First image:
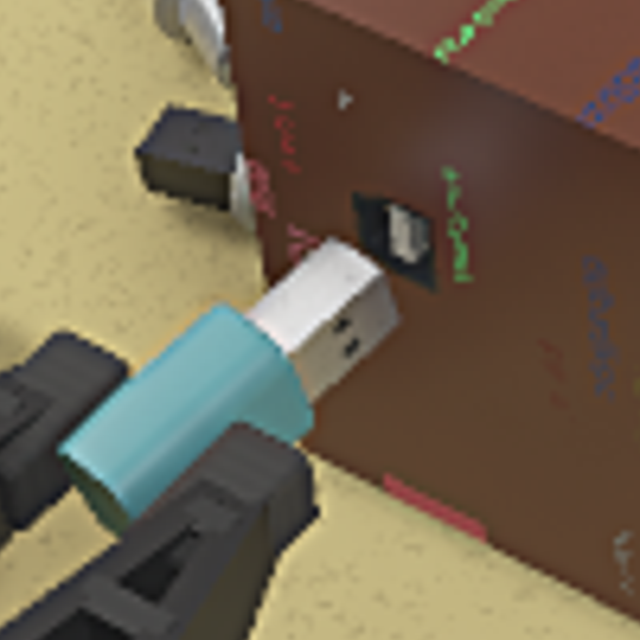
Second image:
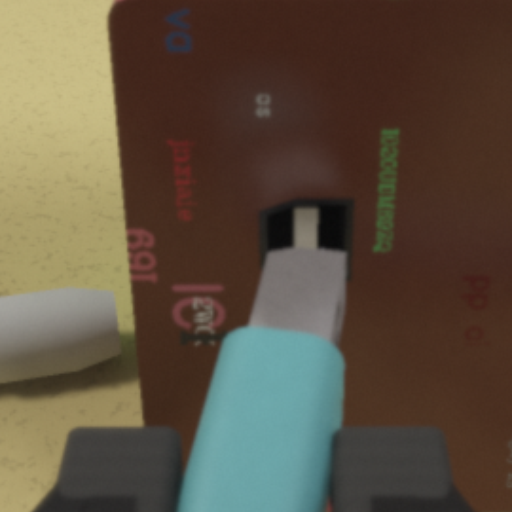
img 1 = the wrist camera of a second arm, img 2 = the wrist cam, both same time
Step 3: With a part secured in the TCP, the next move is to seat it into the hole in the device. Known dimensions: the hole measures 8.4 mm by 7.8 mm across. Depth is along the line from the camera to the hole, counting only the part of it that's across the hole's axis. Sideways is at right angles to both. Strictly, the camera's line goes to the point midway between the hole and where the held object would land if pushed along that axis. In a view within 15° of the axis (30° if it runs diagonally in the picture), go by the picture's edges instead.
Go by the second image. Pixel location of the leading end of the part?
[307, 275]
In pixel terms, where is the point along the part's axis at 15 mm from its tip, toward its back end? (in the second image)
[278, 407]
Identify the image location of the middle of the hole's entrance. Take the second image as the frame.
[306, 240]
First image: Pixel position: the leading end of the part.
[366, 275]
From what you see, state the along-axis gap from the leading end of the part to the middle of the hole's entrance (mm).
4.5 mm
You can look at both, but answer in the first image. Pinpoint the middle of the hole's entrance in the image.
[394, 238]
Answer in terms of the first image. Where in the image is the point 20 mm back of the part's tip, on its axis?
[202, 421]
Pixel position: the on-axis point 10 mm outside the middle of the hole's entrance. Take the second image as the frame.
[308, 304]
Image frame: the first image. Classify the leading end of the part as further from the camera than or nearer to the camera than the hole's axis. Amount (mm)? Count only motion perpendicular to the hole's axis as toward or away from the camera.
Further, 0.7 mm
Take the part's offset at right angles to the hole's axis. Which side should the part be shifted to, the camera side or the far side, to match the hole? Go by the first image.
The camera side, 0.7 mm.
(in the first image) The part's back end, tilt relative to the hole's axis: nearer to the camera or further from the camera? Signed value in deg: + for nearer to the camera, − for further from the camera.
-15
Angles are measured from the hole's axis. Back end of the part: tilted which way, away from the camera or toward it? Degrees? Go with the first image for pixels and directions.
Away from the camera, 15°
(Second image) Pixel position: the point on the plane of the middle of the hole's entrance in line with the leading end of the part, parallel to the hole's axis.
[306, 247]
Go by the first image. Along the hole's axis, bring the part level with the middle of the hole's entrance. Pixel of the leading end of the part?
[396, 245]
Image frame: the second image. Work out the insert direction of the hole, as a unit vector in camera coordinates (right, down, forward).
[0.00, -0.48, 0.88]
